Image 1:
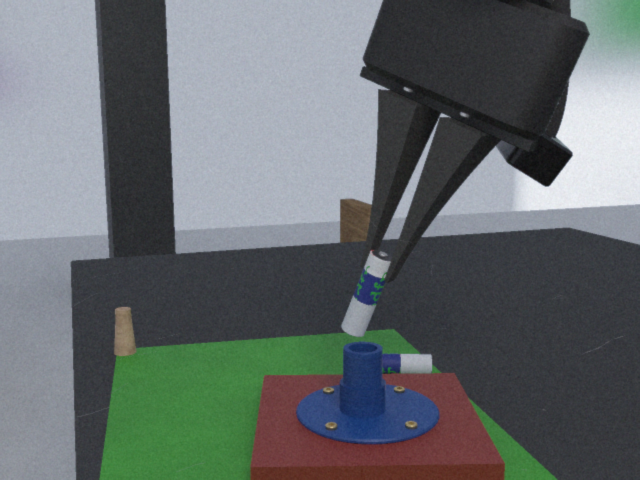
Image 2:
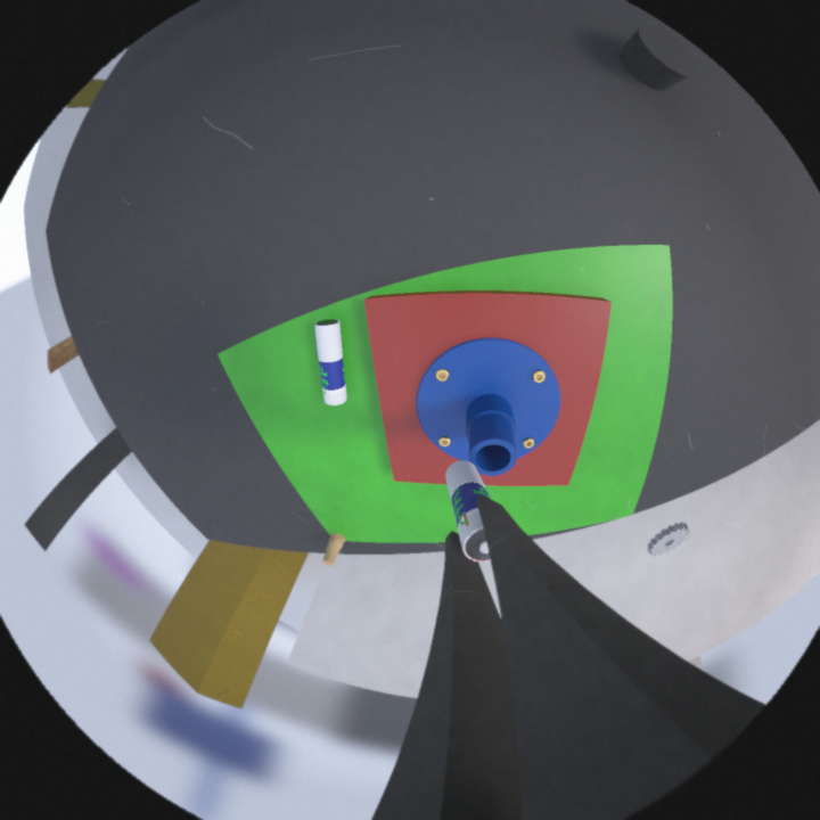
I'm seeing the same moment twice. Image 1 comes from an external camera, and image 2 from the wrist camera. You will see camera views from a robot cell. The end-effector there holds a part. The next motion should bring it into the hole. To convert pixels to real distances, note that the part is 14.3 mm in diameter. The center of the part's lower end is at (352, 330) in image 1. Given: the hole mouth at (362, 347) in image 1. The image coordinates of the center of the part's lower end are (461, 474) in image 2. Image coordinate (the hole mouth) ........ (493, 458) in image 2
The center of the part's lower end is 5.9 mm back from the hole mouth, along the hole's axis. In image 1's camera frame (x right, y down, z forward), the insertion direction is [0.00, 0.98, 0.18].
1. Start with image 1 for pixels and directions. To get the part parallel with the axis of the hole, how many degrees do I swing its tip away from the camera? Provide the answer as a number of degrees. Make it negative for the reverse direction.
-10
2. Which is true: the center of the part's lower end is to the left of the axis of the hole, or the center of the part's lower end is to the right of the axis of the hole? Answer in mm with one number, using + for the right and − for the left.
-5.9
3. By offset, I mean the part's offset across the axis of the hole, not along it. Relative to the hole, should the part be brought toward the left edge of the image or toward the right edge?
It should be brought toward the right edge.
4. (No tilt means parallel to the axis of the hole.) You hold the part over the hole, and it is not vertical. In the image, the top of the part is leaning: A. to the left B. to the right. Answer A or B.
B
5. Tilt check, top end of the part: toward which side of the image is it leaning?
Right
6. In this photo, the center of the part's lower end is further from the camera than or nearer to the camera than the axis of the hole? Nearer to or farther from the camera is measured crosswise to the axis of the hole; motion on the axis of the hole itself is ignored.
Further
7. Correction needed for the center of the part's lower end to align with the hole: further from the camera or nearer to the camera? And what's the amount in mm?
Nearer, 13.8 mm
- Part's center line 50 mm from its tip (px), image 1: (382, 255)
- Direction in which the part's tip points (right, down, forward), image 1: [-0.32, 0.88, 0.35]
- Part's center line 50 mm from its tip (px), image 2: (486, 545)
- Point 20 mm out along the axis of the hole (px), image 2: (495, 491)
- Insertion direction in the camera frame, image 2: [0.17, -0.52, 0.83]
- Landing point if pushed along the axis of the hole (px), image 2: (461, 465)
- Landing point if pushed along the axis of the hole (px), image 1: (352, 340)
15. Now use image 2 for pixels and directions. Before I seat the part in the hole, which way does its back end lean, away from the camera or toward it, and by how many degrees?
Toward the camera, by 18 degrees.
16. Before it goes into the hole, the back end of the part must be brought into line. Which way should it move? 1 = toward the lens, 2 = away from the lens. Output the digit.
2
